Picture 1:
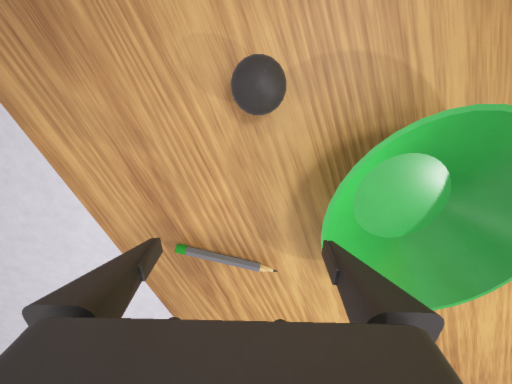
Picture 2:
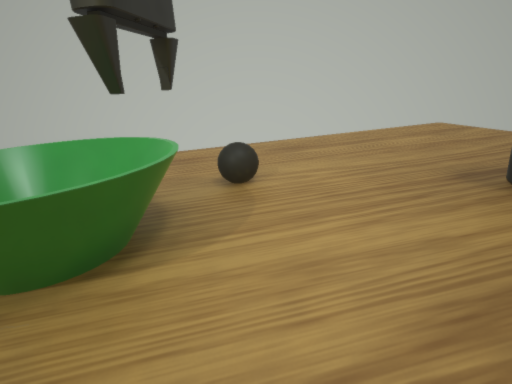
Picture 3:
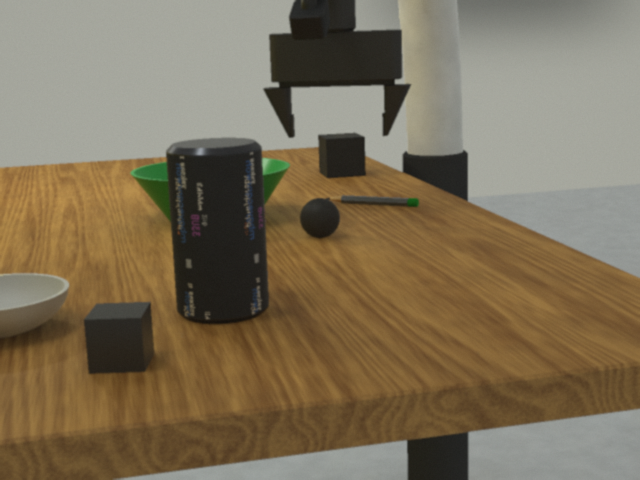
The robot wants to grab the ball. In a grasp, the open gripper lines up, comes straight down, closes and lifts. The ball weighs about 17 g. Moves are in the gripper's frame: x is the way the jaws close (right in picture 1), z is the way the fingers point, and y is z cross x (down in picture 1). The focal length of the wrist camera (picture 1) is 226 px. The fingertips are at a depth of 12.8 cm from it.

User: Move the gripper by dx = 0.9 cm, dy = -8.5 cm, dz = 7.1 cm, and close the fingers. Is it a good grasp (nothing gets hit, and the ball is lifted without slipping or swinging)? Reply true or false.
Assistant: true

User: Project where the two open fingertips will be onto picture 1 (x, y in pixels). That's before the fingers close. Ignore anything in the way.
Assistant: (193, 81) and (325, 82)

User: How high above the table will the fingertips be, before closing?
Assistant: 1.6 cm
